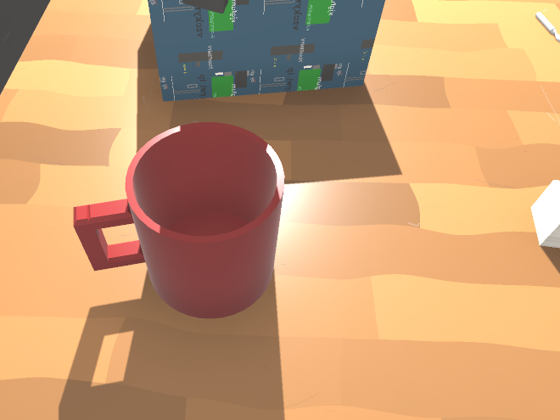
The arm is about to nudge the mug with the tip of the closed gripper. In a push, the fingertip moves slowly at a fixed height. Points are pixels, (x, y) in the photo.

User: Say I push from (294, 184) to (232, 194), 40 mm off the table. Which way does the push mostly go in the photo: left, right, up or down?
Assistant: left

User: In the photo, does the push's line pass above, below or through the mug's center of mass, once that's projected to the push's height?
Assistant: Above it

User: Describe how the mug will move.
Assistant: It slides, and turns counterclockwise by about 10° (seen from above).
